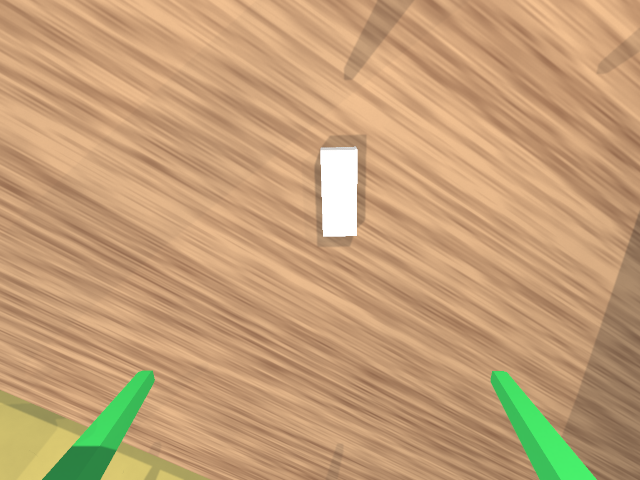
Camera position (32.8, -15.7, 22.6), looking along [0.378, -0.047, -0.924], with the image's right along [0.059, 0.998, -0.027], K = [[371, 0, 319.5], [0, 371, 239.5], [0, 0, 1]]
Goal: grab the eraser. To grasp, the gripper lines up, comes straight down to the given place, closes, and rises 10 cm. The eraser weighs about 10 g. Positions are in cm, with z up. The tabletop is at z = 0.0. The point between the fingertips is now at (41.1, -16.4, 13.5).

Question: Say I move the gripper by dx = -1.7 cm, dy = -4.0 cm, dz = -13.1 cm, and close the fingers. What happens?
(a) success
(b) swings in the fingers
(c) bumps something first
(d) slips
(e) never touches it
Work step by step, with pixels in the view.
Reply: Open fingertips: (177, 206) and (344, 204)
Their height above the table: 0.5 cm
Way in: a finger hits the eraser at (344, 204).
Answer: c
